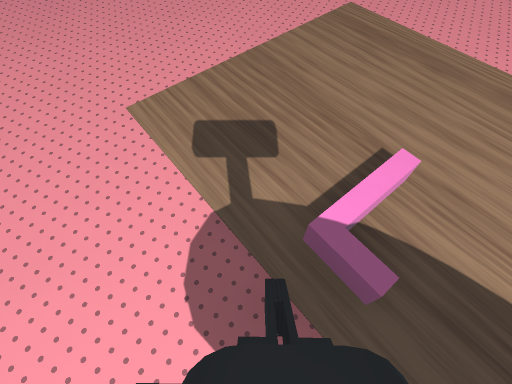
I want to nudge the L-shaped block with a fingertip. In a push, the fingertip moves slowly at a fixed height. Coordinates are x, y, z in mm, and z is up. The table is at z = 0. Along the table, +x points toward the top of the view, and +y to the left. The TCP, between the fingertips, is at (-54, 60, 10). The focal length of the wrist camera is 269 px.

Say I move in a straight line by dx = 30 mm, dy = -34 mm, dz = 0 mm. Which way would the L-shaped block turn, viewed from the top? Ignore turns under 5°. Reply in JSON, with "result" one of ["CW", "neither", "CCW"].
{"result": "neither"}

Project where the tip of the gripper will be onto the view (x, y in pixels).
(327, 243)
